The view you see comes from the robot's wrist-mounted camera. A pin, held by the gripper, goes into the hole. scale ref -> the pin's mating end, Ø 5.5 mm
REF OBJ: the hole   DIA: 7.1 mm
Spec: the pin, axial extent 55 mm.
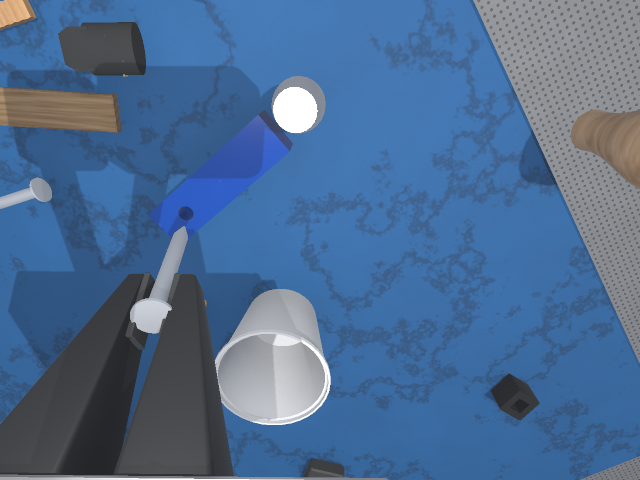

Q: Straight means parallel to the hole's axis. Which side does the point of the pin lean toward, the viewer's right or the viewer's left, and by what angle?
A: The viewer's left, 8°
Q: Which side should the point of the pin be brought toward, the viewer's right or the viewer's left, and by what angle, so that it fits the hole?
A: The viewer's right, 8°
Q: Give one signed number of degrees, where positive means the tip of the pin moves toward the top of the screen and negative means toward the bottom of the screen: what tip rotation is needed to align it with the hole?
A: -7
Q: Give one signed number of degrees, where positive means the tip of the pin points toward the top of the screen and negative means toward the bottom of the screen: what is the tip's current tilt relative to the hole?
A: 7
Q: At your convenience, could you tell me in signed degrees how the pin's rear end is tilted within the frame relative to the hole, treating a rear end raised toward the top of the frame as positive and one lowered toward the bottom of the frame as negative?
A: -7°
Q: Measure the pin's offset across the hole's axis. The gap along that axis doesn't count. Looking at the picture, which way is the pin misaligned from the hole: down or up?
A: Up
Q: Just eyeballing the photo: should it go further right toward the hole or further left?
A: It should go further left.
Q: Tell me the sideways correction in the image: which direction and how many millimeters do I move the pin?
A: Left, 8 mm
